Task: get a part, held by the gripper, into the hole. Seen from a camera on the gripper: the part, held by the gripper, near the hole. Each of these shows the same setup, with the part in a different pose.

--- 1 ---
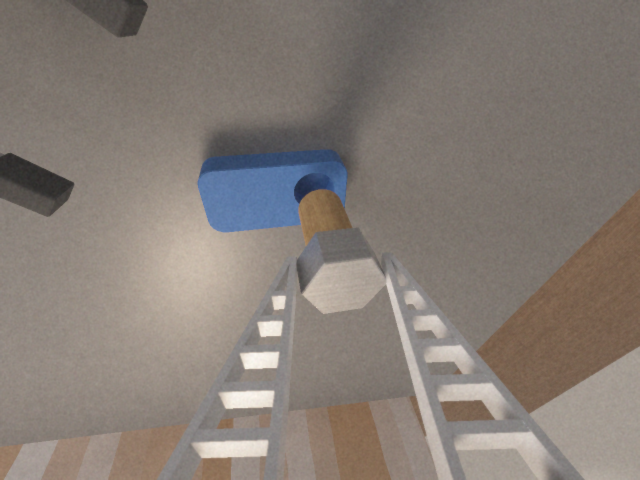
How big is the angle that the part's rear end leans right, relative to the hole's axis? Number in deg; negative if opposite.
0

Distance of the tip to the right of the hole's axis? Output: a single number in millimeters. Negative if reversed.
0.2

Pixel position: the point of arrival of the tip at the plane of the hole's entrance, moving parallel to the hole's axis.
(314,191)

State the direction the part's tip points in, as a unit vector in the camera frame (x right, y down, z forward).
[-0.18, -0.65, 0.74]

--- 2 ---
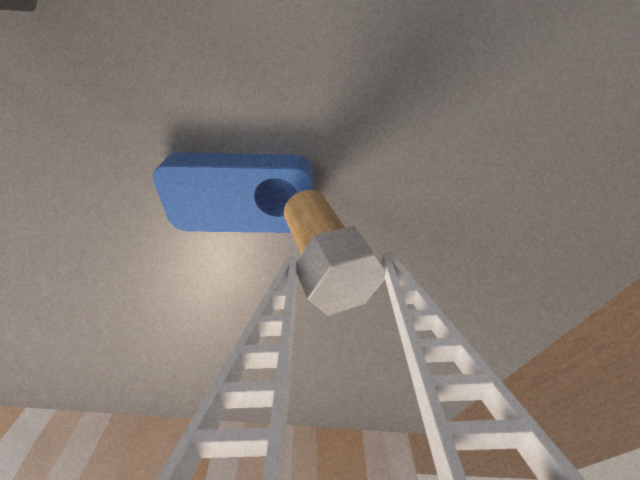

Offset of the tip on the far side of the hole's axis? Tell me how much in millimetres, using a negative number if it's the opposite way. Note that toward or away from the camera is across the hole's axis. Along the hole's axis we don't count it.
0.7

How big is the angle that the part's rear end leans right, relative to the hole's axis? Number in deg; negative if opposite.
20

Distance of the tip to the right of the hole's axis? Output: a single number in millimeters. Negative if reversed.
17.2

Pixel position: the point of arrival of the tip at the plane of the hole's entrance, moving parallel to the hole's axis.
(305,203)

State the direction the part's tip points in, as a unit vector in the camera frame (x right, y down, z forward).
[-0.35, -0.63, 0.69]

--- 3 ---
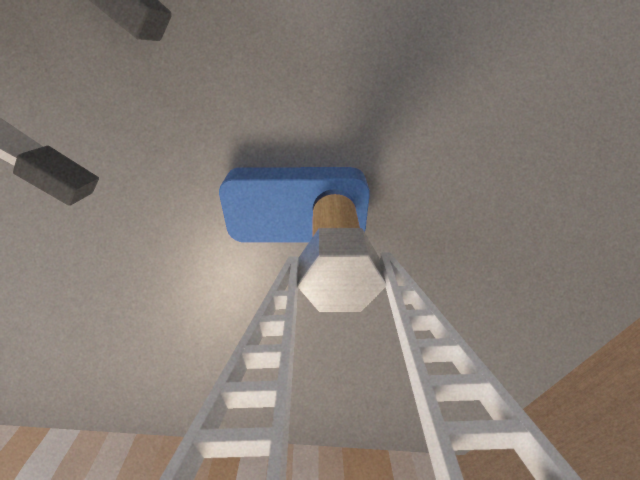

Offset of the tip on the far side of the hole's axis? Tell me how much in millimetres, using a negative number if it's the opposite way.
0.0

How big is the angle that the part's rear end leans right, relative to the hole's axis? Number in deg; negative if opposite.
0

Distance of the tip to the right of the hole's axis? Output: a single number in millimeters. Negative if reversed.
0.0

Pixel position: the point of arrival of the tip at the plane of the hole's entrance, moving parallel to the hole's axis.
(333,208)

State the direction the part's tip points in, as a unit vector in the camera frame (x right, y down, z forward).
[-0.01, -0.58, 0.81]

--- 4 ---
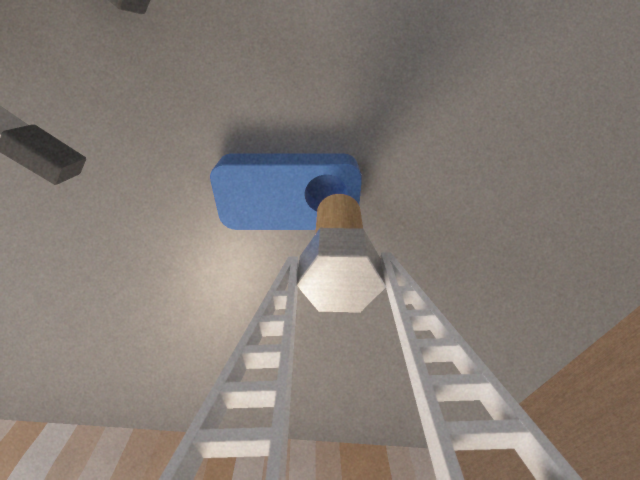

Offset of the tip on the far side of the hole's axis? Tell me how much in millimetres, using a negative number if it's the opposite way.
7.7

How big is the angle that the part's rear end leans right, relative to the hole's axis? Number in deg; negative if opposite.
-3

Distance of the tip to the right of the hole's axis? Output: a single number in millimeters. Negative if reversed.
6.5

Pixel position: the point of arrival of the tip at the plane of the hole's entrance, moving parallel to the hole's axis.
(337,204)

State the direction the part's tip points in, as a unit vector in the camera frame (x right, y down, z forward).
[0.04, -0.59, 0.81]

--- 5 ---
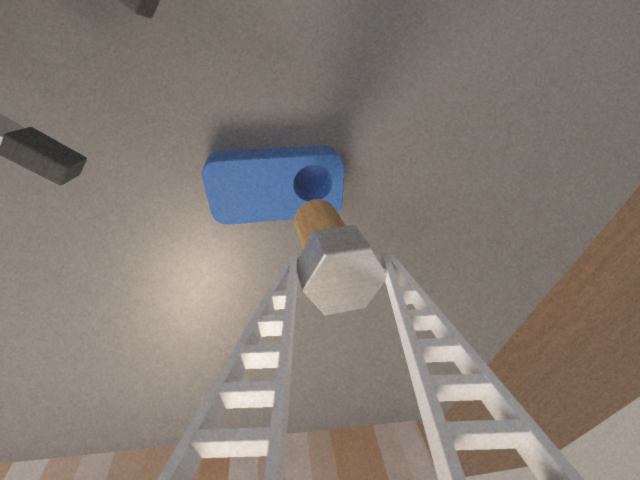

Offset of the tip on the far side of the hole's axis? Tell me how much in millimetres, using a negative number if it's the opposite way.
8.2

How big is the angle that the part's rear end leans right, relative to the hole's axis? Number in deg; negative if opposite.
4

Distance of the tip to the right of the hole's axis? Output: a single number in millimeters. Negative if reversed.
-5.2

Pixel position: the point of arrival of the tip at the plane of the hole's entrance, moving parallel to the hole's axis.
(309,197)

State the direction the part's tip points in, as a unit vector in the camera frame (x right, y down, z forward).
[-0.23, -0.51, 0.83]

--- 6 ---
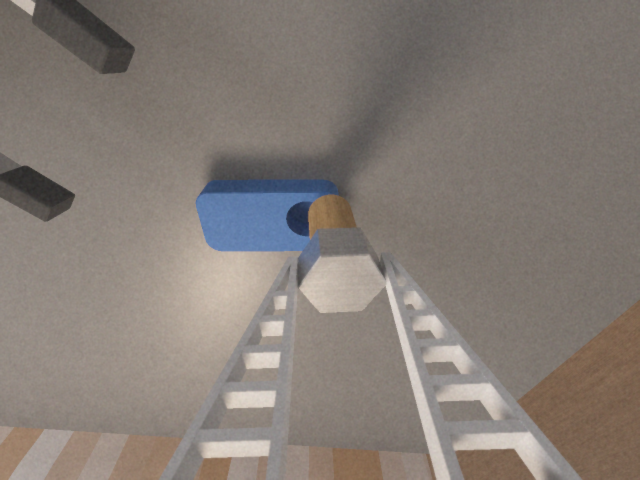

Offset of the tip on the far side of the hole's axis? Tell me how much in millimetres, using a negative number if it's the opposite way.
-9.2

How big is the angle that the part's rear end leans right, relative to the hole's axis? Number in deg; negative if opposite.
3

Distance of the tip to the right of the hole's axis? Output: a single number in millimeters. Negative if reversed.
14.3

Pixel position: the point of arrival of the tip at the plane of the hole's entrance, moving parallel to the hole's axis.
(329,206)

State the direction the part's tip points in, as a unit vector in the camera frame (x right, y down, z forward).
[-0.06, -0.58, 0.81]

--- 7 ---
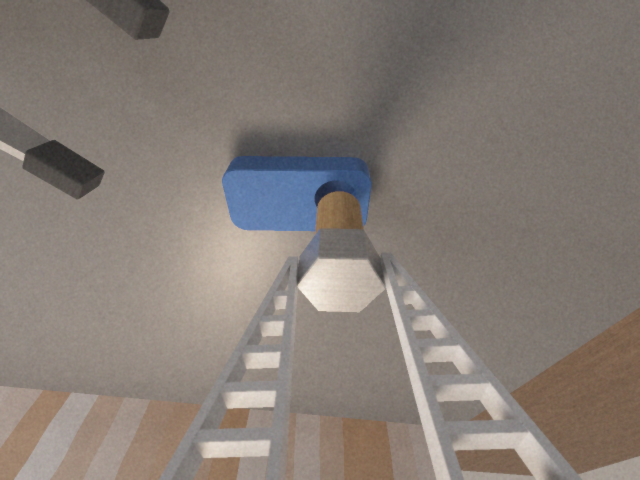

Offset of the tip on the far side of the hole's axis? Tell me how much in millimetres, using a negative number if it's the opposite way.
1.1

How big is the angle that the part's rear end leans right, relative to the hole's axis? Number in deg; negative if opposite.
-1

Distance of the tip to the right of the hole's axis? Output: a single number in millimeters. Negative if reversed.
1.6

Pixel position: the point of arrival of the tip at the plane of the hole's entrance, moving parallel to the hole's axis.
(338,200)

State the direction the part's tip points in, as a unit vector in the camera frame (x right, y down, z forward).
[0.04, -0.62, 0.78]

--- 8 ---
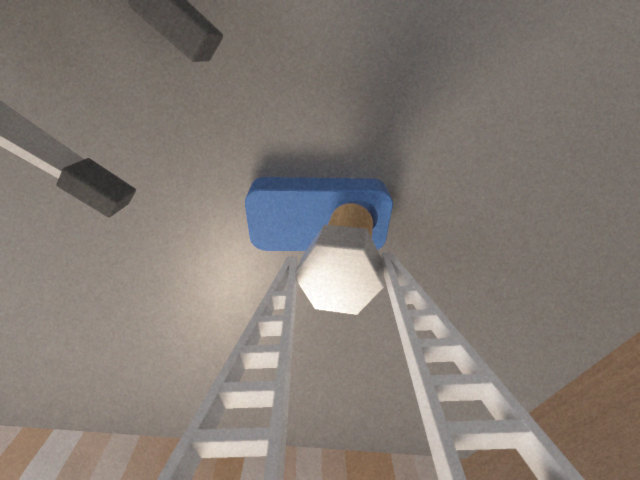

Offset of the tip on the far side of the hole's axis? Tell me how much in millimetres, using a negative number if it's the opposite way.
-1.8

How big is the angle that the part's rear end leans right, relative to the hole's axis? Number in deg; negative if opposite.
-9

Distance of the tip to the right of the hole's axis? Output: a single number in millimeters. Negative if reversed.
-3.8

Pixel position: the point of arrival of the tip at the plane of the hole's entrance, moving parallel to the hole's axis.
(350,218)

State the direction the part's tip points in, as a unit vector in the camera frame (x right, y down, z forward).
[0.19, -0.46, 0.87]
